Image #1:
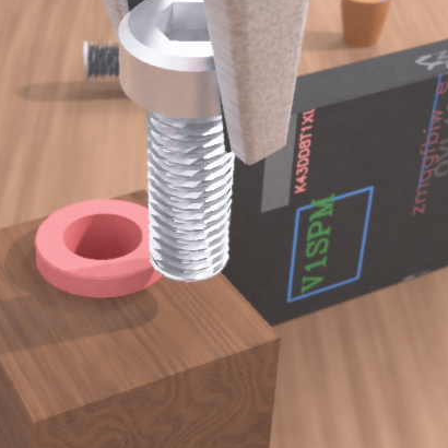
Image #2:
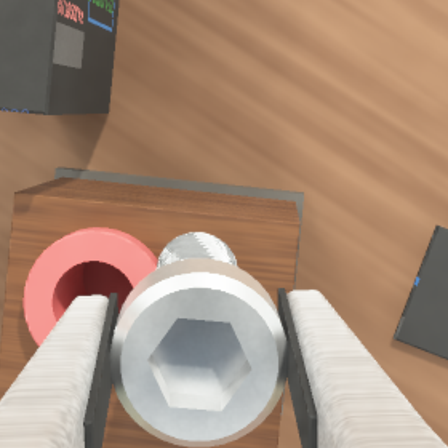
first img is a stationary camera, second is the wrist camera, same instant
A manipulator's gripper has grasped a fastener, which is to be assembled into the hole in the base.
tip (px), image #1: (188, 256)
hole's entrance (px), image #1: (102, 236)
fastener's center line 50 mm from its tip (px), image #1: (193, 35)
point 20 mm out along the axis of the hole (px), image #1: (100, 155)
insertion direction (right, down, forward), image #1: [0.03, 0.81, 0.59]
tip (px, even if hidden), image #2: (196, 270)
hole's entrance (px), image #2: (94, 303)
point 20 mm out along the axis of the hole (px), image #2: (72, 326)
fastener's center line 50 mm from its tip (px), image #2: (199, 358)
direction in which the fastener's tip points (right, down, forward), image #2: [-0.02, -0.08, 1.00]
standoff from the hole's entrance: 0.46 cm
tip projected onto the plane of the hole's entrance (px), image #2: (198, 266)
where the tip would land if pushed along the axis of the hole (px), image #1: (187, 275)
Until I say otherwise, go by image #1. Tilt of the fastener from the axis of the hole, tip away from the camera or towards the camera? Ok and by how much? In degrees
away, 6.6 deg
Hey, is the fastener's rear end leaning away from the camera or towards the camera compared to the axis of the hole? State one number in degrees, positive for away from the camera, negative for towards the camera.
-6.6
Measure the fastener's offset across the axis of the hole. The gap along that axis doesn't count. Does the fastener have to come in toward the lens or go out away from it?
out
